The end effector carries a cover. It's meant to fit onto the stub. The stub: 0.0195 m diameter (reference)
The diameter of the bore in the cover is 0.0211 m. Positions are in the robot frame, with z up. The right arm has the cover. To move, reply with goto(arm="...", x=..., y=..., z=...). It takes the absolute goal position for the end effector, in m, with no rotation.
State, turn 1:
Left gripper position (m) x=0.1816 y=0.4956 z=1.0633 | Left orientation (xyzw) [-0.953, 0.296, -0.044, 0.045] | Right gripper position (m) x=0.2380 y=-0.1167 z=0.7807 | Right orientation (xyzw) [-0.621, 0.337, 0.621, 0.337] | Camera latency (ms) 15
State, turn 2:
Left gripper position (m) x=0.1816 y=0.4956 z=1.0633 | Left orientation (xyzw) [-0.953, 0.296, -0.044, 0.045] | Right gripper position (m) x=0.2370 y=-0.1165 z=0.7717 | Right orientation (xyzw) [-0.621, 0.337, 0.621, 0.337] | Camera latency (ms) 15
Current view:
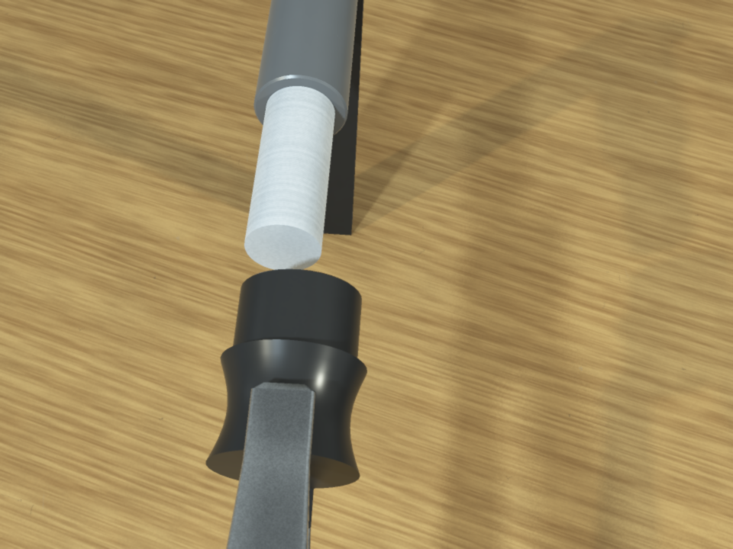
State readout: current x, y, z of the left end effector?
x=0.1816 y=0.4956 z=1.0633
